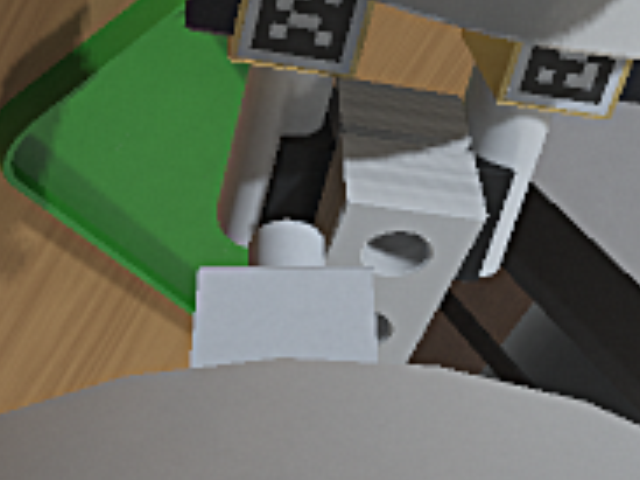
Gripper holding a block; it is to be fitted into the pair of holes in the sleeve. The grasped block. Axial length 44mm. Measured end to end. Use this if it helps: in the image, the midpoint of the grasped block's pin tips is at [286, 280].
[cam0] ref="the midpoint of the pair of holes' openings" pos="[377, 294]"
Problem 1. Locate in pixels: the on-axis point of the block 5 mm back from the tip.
[286, 319]

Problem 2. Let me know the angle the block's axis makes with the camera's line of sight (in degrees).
59°

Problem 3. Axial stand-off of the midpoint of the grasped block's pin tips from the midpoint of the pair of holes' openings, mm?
6.8 mm

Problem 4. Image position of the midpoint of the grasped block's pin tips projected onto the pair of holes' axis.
[381, 340]

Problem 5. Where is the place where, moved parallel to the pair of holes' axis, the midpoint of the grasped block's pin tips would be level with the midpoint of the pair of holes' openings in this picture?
[286, 233]

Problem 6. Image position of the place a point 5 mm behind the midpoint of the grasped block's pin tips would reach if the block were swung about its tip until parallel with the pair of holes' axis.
[287, 317]

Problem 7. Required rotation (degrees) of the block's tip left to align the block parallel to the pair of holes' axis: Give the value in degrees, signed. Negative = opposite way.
1

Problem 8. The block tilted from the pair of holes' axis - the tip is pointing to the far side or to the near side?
Near side

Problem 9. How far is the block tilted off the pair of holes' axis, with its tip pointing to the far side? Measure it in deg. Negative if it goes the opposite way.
-3

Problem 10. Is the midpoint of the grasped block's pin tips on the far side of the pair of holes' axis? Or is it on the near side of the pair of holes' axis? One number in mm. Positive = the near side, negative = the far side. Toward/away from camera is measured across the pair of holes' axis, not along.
14.6

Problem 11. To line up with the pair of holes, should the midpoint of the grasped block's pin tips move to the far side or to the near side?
Far side

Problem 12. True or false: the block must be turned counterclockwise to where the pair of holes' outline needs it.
False

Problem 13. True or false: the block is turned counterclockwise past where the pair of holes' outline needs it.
True
